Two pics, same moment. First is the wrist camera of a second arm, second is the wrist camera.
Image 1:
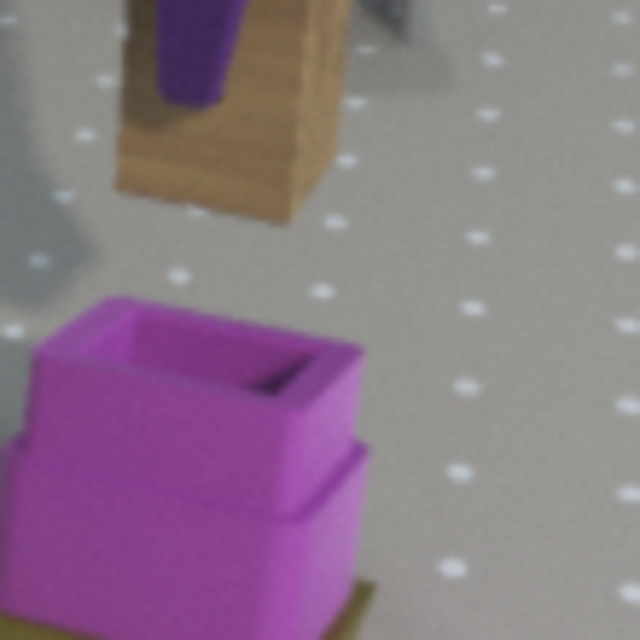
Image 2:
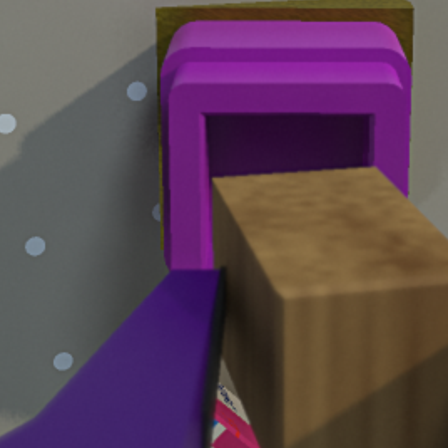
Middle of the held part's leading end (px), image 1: (226, 178)
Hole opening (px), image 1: (201, 349)
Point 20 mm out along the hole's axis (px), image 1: (222, 176)
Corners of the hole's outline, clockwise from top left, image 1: (78, 351), (137, 309), (320, 347), (271, 394)
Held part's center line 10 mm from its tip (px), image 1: (232, 94)
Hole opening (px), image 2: (286, 196)
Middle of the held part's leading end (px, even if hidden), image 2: (293, 249)
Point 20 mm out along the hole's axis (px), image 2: (288, 254)
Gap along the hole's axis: 20.0 mm
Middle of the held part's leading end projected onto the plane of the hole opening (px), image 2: (290, 192)
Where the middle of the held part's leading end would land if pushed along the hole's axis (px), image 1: (204, 351)

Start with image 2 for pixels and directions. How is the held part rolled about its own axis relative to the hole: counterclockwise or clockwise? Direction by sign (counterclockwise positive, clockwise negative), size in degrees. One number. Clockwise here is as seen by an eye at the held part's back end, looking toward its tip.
0

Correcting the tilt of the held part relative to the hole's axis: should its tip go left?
No

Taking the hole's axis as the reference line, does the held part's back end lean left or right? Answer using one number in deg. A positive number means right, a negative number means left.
13

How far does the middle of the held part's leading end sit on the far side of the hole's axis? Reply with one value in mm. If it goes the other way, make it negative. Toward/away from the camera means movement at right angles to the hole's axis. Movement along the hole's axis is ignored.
-0.5

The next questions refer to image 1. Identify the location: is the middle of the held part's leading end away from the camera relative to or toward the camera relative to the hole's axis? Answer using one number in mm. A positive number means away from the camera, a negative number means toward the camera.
-0.6
